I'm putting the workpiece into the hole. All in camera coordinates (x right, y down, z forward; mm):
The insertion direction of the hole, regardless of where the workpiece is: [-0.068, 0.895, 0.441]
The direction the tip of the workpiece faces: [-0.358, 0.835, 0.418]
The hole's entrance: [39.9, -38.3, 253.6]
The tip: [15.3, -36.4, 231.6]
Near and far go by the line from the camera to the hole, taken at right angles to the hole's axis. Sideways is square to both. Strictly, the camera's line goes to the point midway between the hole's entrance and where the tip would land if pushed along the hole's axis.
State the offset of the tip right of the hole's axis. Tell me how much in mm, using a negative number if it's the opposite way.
-22
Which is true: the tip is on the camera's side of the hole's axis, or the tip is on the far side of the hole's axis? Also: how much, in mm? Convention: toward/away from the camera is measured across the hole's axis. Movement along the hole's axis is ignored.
24 mm to the camera's side
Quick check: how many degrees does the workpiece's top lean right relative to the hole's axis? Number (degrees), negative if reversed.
17
